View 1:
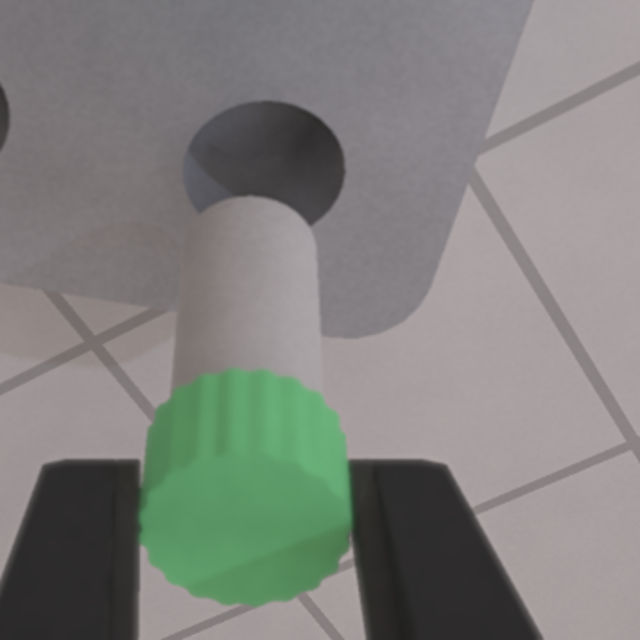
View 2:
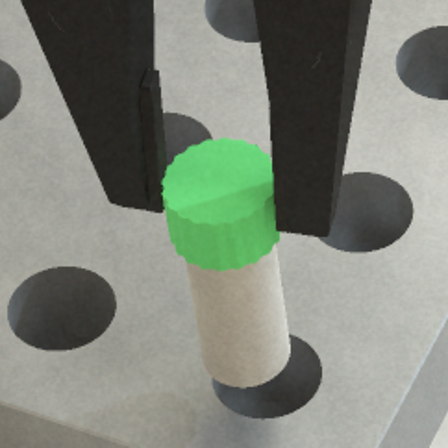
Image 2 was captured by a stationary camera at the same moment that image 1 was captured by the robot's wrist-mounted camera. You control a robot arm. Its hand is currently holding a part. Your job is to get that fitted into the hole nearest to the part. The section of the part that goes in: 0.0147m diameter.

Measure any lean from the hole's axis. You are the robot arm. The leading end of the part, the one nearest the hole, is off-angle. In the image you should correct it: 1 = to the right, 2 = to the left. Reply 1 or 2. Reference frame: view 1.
2
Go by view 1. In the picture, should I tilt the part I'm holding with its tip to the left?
Yes
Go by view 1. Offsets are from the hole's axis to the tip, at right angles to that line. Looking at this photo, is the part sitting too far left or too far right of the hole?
It's sitting too far left.
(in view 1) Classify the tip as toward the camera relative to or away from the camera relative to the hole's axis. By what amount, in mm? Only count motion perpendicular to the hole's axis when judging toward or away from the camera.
away, 3.9 mm
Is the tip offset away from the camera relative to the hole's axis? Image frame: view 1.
yes
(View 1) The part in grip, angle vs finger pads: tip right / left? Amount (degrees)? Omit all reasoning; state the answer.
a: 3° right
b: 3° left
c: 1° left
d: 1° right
a
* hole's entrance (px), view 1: (264, 172)
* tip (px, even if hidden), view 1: (249, 247)
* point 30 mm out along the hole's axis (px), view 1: (277, 331)
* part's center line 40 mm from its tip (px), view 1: (244, 503)
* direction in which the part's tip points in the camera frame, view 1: [0.06, -0.54, 0.84]
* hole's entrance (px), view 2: (266, 374)
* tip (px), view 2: (246, 355)
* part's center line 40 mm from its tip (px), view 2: (221, 195)
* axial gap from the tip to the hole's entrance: 9.5 mm
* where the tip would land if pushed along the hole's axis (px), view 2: (250, 391)
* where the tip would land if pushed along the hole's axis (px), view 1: (246, 202)
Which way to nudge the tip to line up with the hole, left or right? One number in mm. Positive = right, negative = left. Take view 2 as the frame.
3.0
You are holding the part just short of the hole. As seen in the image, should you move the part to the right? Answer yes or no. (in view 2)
Yes
